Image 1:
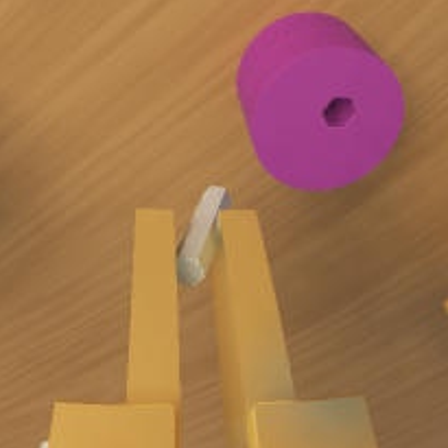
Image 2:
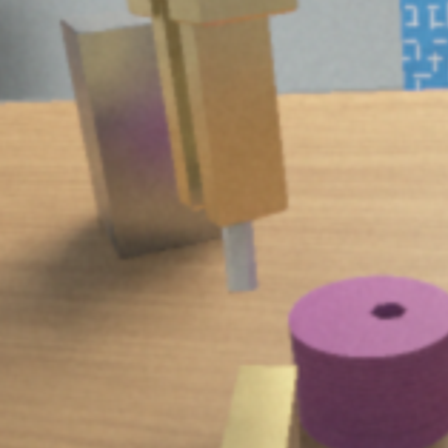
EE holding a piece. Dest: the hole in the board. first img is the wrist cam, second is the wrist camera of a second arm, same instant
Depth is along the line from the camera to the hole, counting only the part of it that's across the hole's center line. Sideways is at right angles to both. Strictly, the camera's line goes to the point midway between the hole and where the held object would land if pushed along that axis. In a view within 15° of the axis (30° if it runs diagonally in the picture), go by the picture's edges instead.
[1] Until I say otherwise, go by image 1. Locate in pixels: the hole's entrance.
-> [339, 112]
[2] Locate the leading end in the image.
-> [217, 198]
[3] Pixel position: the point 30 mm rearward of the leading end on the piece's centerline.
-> [193, 254]
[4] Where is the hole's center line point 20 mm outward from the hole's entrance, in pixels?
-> [364, 153]
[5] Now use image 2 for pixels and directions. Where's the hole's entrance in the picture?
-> [388, 310]
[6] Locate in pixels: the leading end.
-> [243, 290]
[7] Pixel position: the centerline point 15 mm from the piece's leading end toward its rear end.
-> [238, 236]
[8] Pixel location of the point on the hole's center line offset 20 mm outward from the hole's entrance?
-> [383, 240]
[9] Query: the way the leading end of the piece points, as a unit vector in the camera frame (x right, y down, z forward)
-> [0.08, 1.00, 0.02]
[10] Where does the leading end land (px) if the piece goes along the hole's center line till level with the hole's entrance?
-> [244, 298]
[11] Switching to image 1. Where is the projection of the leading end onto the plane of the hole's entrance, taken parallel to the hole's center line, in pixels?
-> [216, 193]
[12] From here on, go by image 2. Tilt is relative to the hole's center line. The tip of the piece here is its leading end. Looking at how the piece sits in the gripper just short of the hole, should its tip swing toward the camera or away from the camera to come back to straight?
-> Its tip should swing 20° away from the camera.
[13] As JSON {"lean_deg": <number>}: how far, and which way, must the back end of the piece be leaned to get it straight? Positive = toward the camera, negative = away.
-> {"lean_deg": 20}
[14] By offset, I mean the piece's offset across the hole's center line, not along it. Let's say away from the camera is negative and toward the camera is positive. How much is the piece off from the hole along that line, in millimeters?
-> -15 mm
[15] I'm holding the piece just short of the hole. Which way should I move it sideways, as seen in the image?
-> Right.
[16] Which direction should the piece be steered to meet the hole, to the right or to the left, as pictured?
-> It should be steered to the right.
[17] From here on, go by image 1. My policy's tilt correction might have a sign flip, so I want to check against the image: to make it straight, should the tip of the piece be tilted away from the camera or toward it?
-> The tip should be tilted toward the camera.
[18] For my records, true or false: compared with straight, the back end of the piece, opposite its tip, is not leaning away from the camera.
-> True
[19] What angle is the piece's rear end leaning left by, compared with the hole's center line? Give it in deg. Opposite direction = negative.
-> 11
